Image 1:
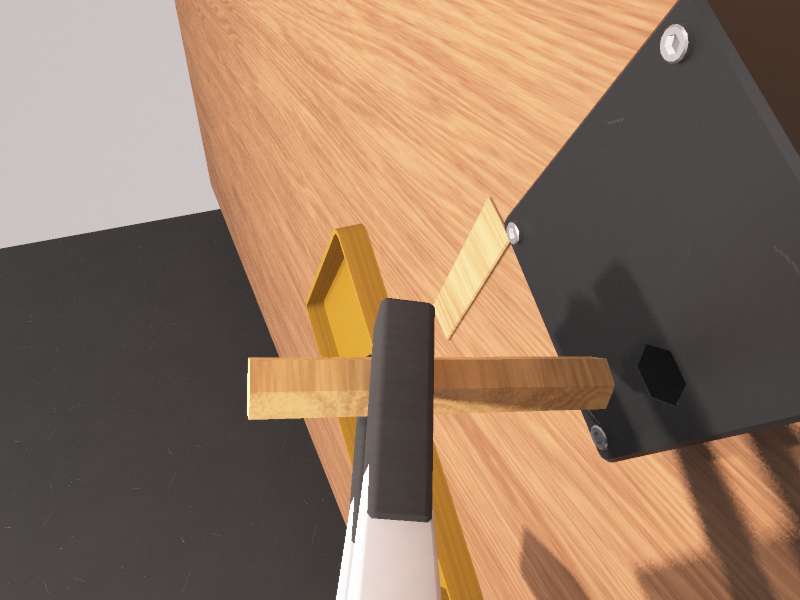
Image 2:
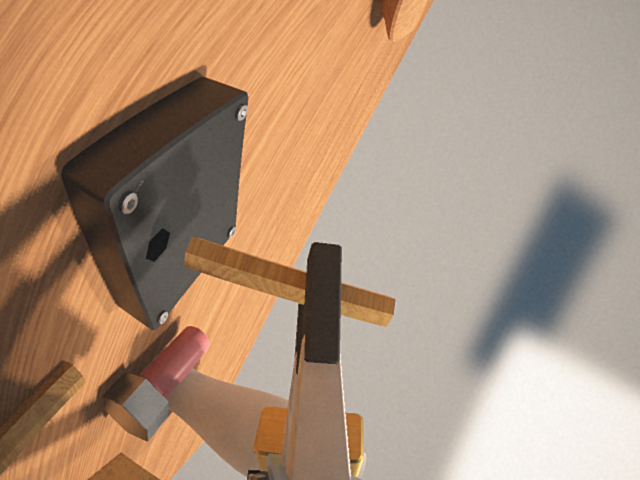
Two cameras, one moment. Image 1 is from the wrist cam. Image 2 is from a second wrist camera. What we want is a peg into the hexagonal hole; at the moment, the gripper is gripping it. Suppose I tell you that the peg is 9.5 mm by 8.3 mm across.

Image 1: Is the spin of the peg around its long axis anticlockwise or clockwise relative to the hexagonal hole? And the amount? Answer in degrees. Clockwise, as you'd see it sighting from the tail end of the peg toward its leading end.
9° anticlockwise
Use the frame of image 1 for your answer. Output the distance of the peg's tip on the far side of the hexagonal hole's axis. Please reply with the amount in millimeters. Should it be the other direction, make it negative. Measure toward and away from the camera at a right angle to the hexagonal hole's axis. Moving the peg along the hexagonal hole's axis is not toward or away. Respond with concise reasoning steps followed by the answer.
Image 1: leading end at (597, 382), hexagonal hole at (659, 374)
Image 2: leading end at (190, 251), hexagonal hole at (158, 245)
Let g be the gap along the axis, d the offset away from image 1's camera, and s the offset downward in image 1
s ≈ -2.1 mm
In image 1 it looks 9.6 mm out along the axis: 0.79 g + 0.62 d + 0.01 s = 9.6
In image 2 it looks 8.4 mm out along the axis: 0.88 g - 0.41 d - 0.24 s = 8.4
Solving: g = 10.2 mm, d = 2.6 mm
Answer: 2.6
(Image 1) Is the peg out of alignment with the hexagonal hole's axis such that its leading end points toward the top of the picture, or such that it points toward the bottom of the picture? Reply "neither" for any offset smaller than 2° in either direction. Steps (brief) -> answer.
Leading end at (597, 382)
50 mm back along its center line: (299, 387)
If it were straight, that would be at (310, 476)
The difference has a component of 88.2 px toward the top of the picture
At about 6.98 px/mm, that's 88.2 / 6.98 = 12.6 mm
Its tail end leans asin(12.6 / 50) = 15° that way, so its leading end points toward the bottom of the picture
Answer: Down
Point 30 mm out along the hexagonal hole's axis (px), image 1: (505, 427)
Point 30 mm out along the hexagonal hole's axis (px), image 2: (247, 297)
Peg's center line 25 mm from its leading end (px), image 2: (277, 279)
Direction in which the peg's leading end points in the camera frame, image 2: [-0.95, -0.30, -0.11]
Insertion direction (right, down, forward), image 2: [-0.89, -0.45, 0.09]
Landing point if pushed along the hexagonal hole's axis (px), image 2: (162, 234)
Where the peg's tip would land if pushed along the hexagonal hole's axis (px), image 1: (645, 366)
